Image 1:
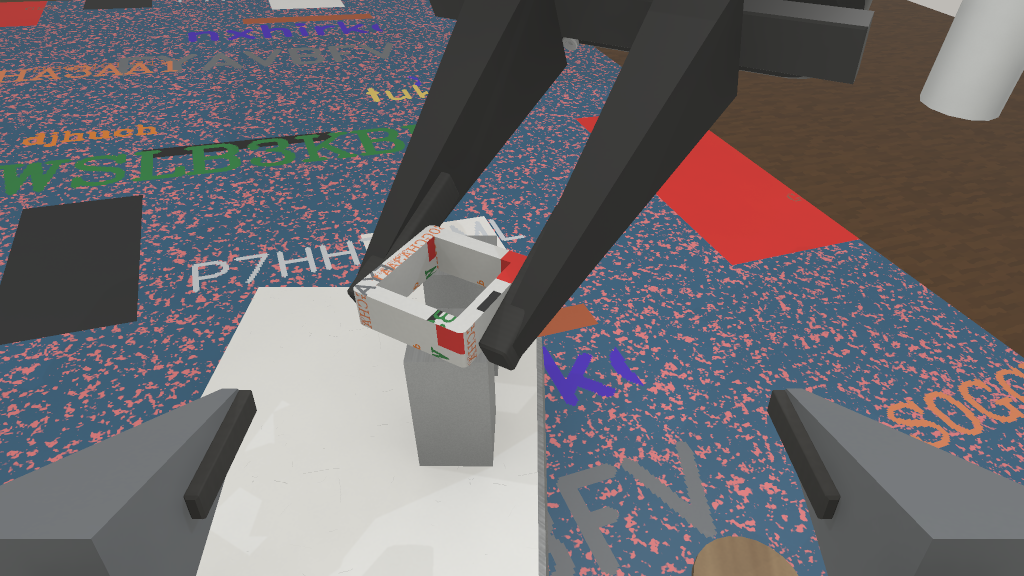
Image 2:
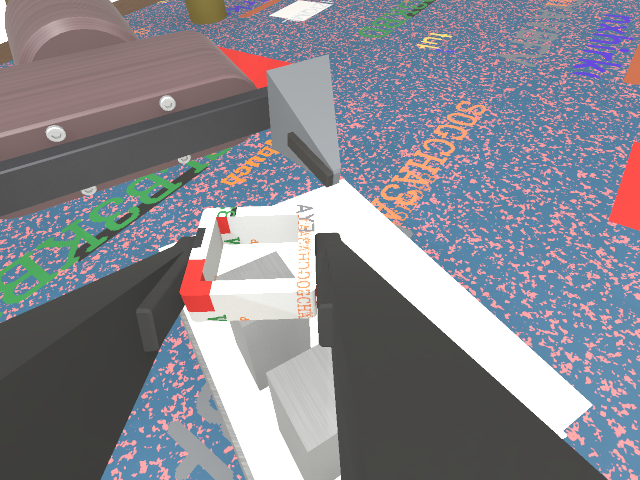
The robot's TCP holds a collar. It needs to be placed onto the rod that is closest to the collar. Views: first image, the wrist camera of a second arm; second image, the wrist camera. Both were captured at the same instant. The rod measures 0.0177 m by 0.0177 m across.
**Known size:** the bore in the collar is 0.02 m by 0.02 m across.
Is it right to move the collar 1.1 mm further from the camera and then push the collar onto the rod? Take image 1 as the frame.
Not yet. That move goes the wrong way. Roll the collar 29 degrees anticlockwise, as seen from its back end. Shift the collar 1.1 mm nearer to the camera. Then push it straight on.
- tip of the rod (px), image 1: [449, 333]
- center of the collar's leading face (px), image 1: [448, 308]
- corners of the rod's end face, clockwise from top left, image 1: [414, 308], [491, 308], [487, 362], [403, 361]
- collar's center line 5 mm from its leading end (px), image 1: [446, 290]
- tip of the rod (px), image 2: [260, 285]
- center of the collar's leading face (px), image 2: [259, 272]
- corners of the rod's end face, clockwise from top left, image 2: [215, 276], [276, 250], [308, 295], [241, 327]
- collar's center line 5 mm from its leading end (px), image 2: [256, 258]
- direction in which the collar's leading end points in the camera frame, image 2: [0.02, 0.71, 0.70]
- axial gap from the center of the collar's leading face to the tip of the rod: 6.4 mm
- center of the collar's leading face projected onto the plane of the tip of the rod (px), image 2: [262, 289]
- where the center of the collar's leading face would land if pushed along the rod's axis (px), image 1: [450, 330]
